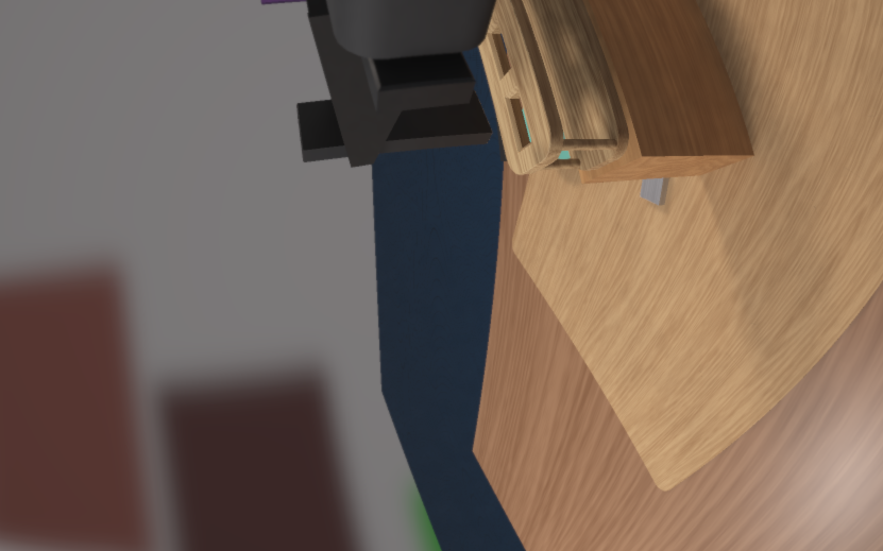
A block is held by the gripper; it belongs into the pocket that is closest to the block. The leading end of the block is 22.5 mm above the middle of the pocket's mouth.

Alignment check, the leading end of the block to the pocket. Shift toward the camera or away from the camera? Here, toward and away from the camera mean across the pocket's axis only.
Away

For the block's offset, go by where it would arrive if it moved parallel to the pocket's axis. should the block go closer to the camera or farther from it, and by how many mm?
farther from the camera, 6.9 mm

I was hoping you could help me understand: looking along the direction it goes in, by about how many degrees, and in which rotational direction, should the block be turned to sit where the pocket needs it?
16° clockwise

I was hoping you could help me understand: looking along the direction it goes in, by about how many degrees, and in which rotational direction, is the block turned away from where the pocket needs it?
16° counterclockwise

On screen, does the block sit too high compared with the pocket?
Yes

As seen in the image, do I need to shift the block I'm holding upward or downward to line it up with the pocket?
downward

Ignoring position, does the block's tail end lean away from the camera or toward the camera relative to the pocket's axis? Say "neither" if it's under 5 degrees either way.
neither

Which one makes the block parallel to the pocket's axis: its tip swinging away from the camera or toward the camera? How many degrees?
1 degree away

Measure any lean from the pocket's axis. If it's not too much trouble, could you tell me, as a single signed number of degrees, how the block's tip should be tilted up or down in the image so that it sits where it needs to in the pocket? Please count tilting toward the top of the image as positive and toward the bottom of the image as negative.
-2°

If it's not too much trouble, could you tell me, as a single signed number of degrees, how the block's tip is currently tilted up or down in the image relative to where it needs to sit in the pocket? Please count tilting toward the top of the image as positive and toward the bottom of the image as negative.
+2°

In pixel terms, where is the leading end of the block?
[481, 116]

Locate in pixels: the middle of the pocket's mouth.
[517, 118]

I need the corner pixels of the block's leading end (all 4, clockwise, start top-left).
[475, 91], [492, 132], [487, 142], [471, 101]

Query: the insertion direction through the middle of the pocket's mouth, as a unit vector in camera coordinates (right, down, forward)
[0.97, -0.12, 0.21]

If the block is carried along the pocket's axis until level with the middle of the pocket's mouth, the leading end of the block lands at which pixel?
[525, 115]
